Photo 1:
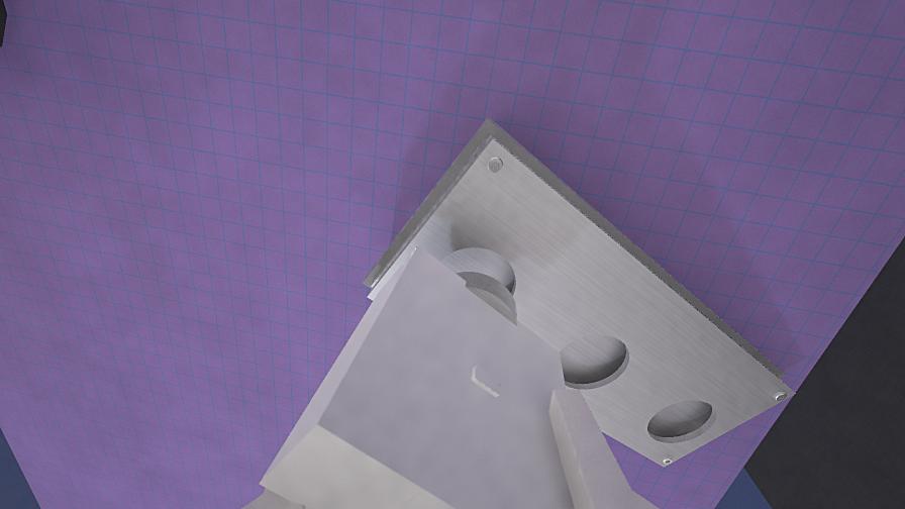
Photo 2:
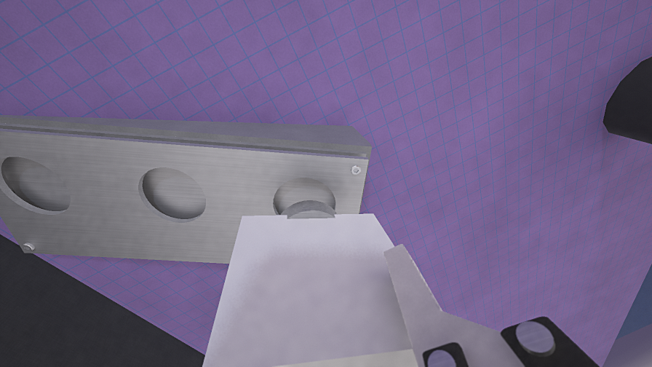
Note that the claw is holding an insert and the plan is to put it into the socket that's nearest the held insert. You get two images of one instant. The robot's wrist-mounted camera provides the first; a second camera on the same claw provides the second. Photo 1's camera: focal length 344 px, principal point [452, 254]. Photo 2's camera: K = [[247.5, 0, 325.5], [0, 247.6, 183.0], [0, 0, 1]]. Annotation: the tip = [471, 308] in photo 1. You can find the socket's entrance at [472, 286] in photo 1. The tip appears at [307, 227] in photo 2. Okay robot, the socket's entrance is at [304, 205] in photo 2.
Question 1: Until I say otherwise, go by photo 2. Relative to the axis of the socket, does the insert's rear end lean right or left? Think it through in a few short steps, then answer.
Tip at [307, 227]
50 mm back along its center line: [325, 326]
If it were straight, that would be at [299, 336]
The difference has a component of 24.7 px right
At about 3.46 px/mm, that's 24.7 / 3.46 = 7.1 mm
Its rear end leans asin(7.1 / 50) = 8° that way, so its tip points left
Answer: right

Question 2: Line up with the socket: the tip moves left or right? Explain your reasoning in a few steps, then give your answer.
Tip at [307, 227], socket at [304, 205]
Gap along the axis ≈ 16.9 mm
Pushed straight in, it lands at [309, 207]
Its miss has a component of 5.1 px right
Scale that way ≈ 1.9 px/mm
Offset = 5.1 / 1.9 = 2.7 mm
Answer: left

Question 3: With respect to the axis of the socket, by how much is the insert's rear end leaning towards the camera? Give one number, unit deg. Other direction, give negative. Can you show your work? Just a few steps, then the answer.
If it were straight, the insert would be seen about 39° from end-on
It's seen about 35° from end-on
Its rear end leans 39 - 35 = 4° towards the camera, so its tip points away from the camera
Answer: +4

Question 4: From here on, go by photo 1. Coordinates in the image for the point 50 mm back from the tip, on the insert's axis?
[445, 451]

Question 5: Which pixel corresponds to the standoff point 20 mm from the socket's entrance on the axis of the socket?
[476, 320]

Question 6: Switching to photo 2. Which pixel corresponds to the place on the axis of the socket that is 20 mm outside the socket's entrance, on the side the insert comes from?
[301, 230]

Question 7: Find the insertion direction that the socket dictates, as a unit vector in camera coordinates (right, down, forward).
[-0.01, -0.48, 0.88]

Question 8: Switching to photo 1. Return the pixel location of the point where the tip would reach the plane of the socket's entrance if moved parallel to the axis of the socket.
[468, 281]
